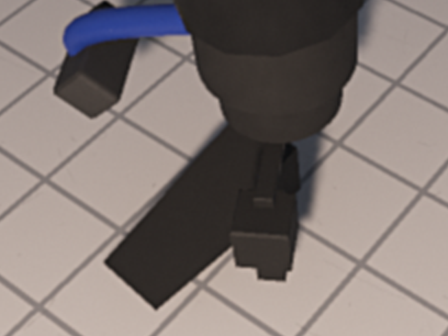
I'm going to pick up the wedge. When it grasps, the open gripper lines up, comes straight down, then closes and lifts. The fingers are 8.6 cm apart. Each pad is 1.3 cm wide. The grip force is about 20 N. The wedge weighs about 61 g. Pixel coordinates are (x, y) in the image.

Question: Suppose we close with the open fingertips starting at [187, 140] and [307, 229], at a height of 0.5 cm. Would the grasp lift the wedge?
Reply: Yes
